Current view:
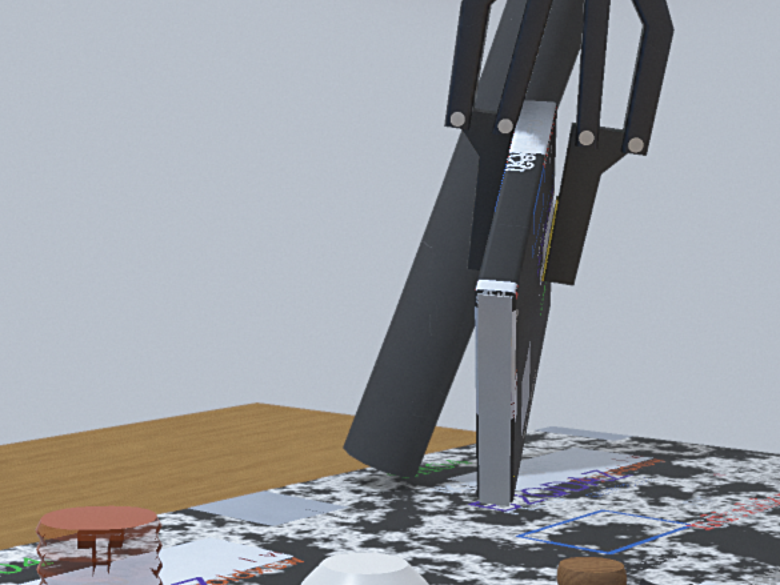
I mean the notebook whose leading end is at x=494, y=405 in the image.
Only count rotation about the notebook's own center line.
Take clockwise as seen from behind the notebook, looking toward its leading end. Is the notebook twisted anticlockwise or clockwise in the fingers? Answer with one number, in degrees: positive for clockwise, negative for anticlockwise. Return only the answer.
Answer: 6.8
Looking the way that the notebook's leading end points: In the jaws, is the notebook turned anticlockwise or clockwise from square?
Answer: clockwise
